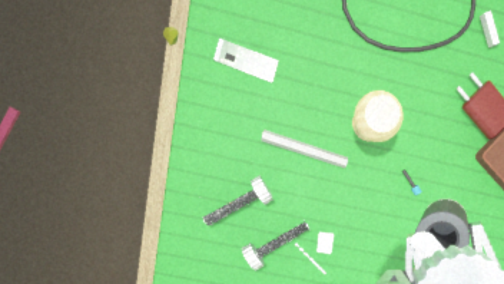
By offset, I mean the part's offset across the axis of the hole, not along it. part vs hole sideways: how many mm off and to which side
8 mm, left
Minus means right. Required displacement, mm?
-8 mm
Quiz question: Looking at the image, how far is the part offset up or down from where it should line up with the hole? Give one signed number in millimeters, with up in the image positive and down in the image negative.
-2 mm
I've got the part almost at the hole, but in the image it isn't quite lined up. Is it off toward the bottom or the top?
bottom
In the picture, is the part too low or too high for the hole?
It's too low in the picture.
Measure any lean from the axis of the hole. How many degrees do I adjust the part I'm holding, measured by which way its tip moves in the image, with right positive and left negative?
14°
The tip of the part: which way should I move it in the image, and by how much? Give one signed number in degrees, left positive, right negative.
-14°
